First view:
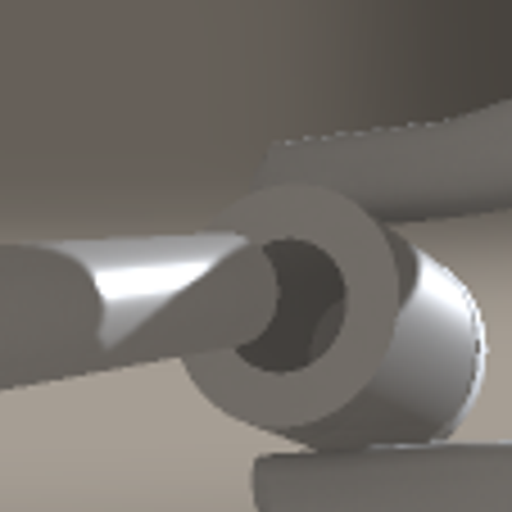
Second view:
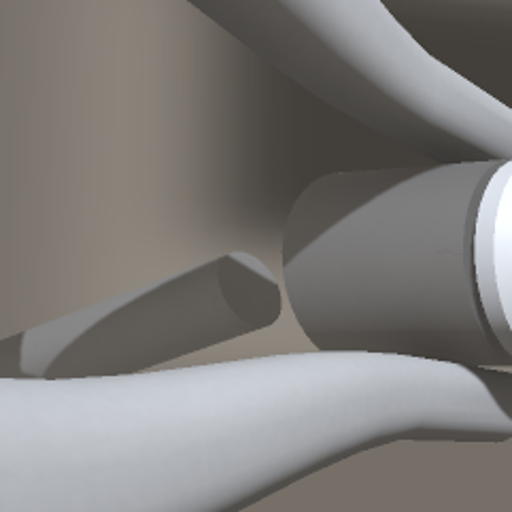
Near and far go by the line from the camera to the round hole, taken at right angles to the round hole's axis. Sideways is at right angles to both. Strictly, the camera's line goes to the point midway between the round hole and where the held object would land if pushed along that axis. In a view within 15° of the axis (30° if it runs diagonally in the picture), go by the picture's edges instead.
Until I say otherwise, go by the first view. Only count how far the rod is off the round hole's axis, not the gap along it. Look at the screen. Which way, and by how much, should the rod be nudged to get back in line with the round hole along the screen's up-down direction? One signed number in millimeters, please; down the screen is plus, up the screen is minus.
-1.1 mm
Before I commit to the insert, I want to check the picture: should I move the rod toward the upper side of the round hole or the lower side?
Move it toward the upper side in the picture.
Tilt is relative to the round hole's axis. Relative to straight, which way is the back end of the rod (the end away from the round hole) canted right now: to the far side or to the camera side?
Camera side
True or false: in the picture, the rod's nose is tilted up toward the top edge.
True
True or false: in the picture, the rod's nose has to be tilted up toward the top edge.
False
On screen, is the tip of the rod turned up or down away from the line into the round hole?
up
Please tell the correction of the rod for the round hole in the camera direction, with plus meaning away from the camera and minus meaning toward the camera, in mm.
+1.5 mm
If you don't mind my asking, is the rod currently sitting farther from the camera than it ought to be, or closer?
closer
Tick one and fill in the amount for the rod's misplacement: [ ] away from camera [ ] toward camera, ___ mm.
Toward camera, 1.5 mm
